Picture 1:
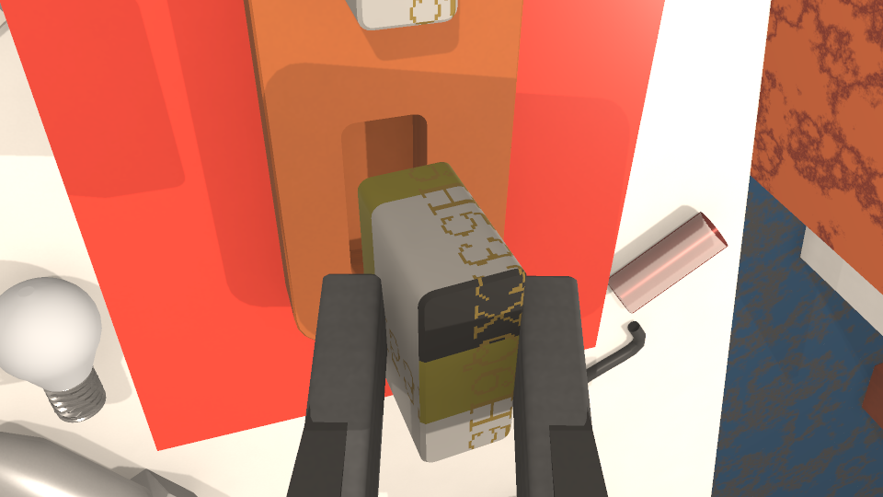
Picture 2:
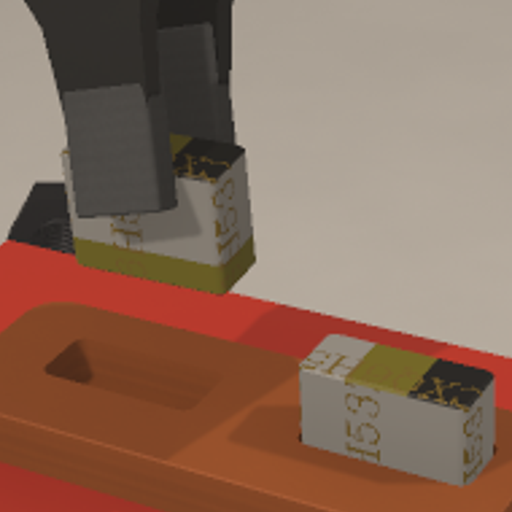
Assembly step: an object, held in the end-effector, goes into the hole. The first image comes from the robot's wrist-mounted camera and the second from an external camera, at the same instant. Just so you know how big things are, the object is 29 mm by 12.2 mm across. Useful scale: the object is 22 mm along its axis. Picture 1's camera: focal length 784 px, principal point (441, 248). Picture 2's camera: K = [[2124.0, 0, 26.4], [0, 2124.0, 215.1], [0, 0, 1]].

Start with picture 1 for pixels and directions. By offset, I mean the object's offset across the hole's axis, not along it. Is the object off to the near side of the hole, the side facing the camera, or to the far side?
near

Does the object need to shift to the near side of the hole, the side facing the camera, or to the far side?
far

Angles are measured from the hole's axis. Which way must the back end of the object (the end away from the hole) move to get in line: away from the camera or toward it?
Toward it

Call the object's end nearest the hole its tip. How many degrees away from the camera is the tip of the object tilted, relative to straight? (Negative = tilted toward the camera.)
-2°

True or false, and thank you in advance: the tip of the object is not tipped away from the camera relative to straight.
True

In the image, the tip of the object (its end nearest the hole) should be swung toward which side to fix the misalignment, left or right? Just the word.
right

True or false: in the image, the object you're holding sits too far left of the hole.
True
